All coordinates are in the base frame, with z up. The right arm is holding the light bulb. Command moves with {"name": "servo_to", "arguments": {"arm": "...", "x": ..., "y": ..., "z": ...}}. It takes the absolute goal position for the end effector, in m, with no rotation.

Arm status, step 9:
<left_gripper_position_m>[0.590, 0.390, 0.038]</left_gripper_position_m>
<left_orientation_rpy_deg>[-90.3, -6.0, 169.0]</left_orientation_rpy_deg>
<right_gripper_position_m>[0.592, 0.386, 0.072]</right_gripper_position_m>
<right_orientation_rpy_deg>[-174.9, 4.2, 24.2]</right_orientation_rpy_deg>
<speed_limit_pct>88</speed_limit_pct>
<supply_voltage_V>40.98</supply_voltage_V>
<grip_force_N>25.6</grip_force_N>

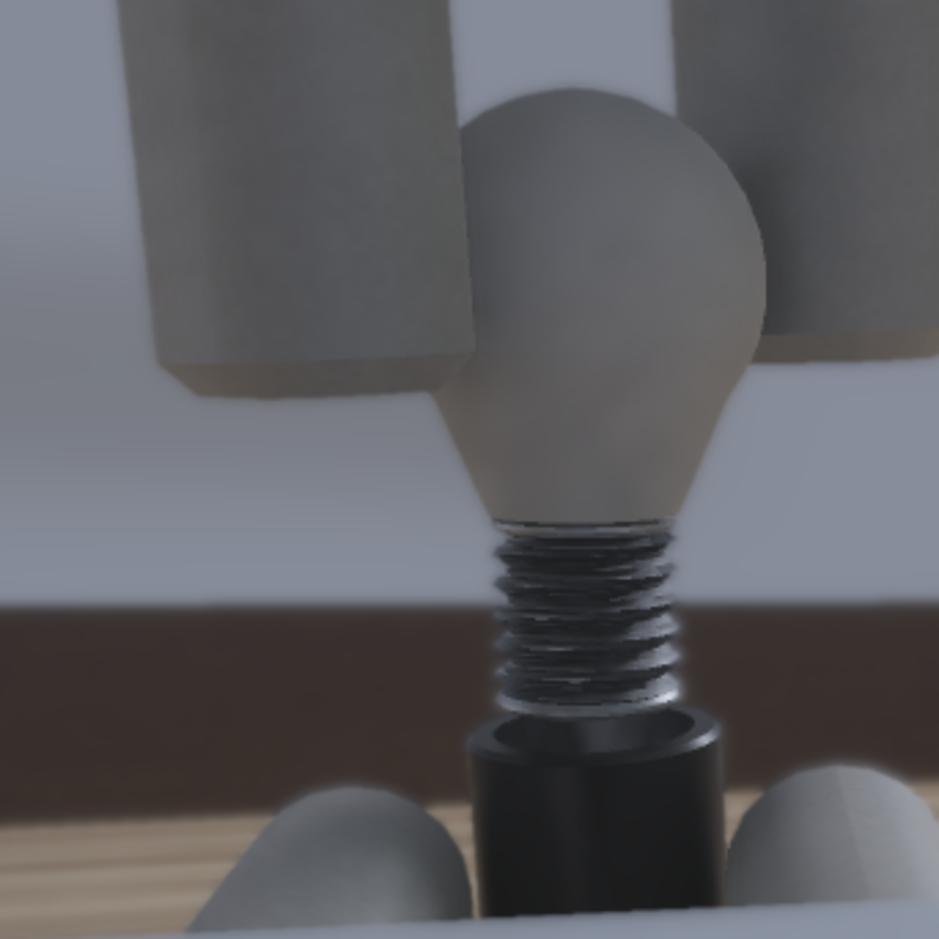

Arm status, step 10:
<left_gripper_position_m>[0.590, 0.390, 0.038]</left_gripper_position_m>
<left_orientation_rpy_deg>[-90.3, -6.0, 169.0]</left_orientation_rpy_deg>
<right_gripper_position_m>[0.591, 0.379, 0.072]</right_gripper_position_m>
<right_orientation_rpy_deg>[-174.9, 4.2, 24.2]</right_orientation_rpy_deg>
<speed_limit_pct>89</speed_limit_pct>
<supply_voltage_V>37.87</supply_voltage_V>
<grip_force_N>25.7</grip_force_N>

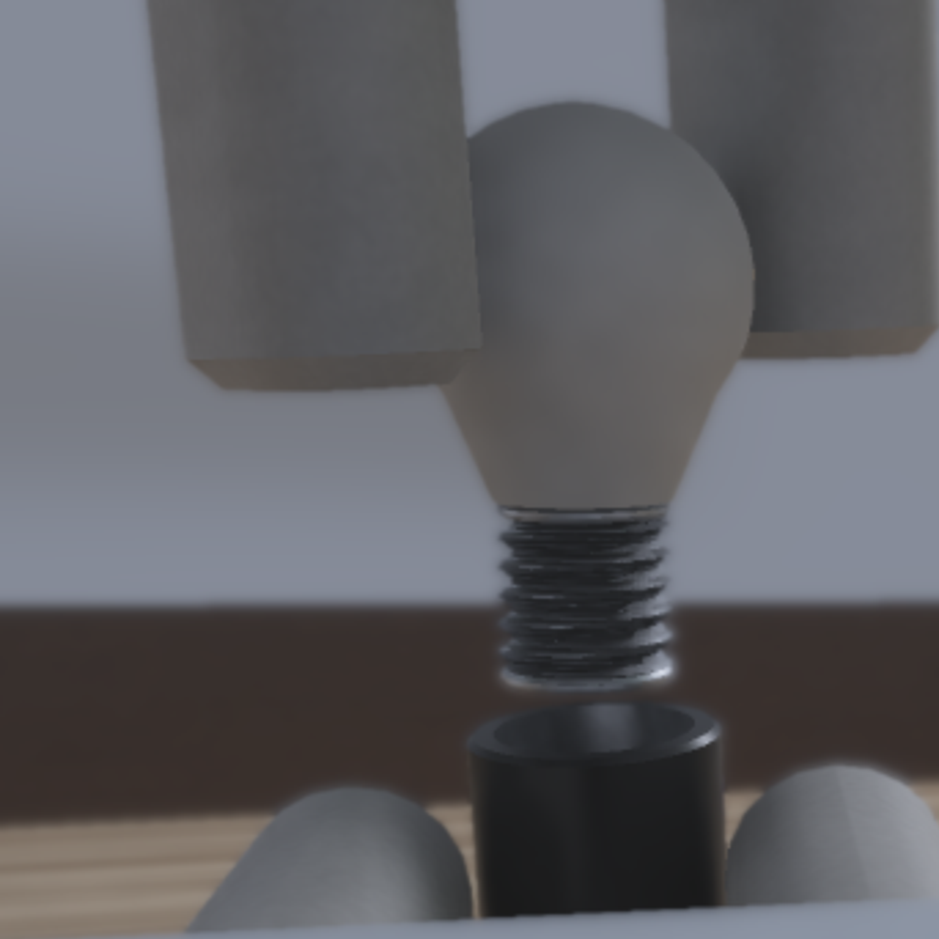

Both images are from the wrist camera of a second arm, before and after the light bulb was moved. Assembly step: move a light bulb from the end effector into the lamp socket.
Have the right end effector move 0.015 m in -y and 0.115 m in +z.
{"name": "servo_to", "arguments": {"arm": "right", "x": 0.591, "y": 0.364, "z": 0.187}}
